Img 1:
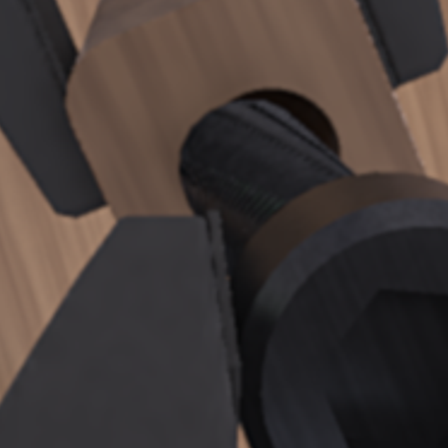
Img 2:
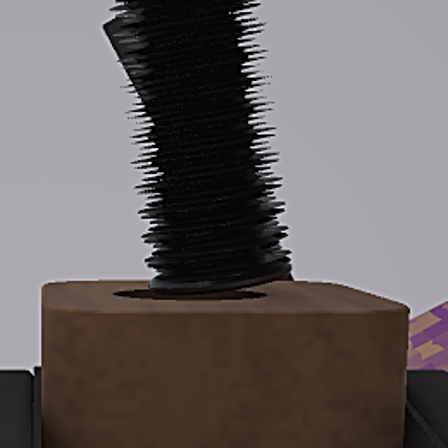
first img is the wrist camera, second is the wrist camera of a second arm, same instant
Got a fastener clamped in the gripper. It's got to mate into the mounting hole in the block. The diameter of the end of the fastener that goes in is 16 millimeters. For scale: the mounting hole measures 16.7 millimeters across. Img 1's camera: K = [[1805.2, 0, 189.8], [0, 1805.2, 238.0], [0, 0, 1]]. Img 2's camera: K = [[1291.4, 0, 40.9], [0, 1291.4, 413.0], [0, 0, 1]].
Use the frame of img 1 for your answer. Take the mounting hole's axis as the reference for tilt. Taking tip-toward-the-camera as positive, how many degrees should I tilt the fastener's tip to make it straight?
6 degrees
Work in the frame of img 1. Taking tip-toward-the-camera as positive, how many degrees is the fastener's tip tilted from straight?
-6 degrees
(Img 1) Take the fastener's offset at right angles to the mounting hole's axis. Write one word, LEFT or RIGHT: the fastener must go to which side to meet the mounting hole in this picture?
RIGHT
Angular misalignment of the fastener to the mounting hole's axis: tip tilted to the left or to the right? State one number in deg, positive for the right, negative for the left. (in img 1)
-7
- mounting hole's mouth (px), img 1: (270, 156)
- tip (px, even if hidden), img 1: (243, 165)
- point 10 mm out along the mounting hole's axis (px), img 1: (272, 180)
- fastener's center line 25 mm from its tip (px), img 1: (274, 203)
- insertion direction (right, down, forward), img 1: [0.02, -0.31, 0.95]
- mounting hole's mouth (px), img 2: (189, 294)
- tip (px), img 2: (220, 282)
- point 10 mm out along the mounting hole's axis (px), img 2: (191, 200)
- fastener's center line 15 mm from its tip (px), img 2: (203, 141)
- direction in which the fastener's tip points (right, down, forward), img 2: [0.15, 0.96, 0.22]
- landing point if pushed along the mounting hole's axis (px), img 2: (220, 294)
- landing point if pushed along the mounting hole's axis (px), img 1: (243, 162)
